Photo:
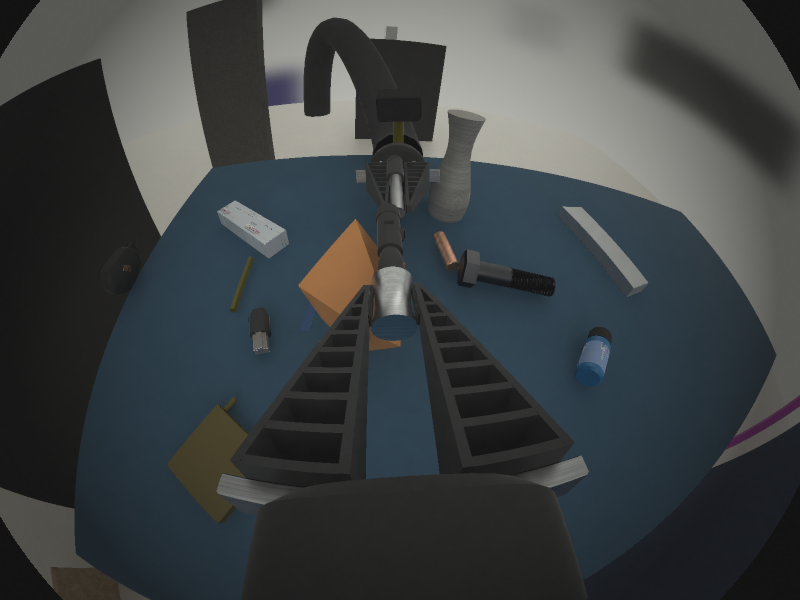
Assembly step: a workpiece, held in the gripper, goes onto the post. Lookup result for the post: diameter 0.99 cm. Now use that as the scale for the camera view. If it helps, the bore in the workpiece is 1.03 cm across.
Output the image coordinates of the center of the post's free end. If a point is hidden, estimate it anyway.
x=397, y=213

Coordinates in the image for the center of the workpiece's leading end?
x=388, y=213

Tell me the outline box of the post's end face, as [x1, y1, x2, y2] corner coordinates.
[390, 207, 404, 219]

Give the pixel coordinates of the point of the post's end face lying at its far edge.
x=397, y=219

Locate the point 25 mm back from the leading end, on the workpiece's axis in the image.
x=389, y=235

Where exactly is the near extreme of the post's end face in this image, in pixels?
x=397, y=207

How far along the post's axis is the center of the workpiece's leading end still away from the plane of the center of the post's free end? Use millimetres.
2 mm

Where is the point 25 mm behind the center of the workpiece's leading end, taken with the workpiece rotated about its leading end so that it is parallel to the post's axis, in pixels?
x=388, y=235

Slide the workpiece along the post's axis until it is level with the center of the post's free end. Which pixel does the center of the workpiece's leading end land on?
x=388, y=211

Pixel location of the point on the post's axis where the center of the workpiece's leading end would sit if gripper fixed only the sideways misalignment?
x=397, y=215

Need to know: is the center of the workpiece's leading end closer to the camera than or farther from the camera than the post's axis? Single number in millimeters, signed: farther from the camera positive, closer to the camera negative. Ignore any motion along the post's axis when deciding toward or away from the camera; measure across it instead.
-2

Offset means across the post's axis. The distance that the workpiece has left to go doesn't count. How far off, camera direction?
2 mm too close to the camera.

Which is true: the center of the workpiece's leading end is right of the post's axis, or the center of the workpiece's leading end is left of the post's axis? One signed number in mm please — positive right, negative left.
-7

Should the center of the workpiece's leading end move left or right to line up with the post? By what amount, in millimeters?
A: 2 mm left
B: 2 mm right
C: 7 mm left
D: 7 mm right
D

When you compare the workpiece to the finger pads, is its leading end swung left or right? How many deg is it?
0°

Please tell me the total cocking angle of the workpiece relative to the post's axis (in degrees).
1

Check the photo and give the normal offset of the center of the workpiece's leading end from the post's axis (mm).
7
